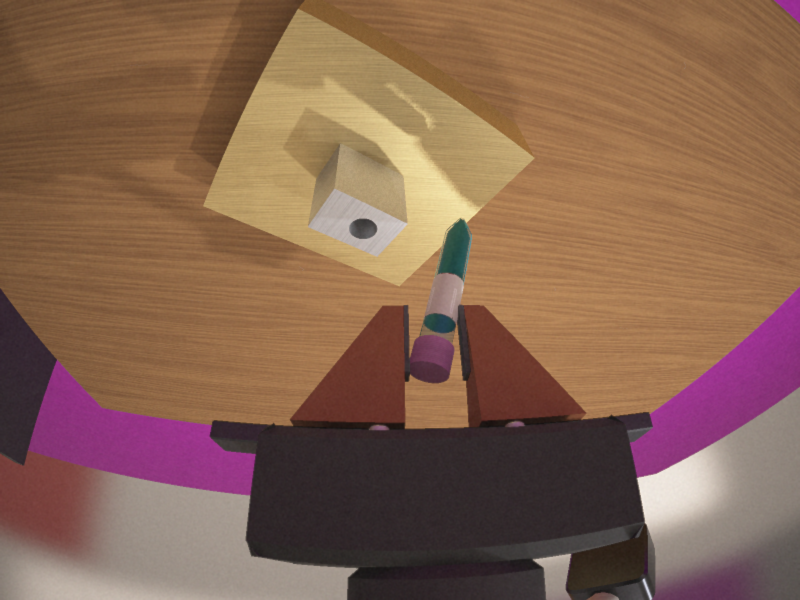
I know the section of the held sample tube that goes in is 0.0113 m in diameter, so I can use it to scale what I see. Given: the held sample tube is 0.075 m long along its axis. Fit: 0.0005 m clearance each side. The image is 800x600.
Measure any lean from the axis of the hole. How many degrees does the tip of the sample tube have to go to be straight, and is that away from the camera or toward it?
2°, toward the camera
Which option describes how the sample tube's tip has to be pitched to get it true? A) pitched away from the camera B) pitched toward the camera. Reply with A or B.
B
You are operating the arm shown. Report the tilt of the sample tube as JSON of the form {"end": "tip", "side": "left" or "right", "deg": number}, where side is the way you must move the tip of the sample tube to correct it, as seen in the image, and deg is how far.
{"end": "tip", "side": "left", "deg": 16}
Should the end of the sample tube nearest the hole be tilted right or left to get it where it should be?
left
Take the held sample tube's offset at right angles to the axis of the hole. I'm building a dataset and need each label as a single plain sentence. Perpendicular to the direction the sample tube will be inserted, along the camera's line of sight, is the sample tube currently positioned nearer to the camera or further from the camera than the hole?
It is positioned nearer to the camera.
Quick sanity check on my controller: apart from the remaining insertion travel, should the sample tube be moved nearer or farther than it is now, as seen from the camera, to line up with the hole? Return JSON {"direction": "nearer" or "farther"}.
{"direction": "farther"}
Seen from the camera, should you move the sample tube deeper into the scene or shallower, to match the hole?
Deeper
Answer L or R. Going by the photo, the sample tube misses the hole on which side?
R
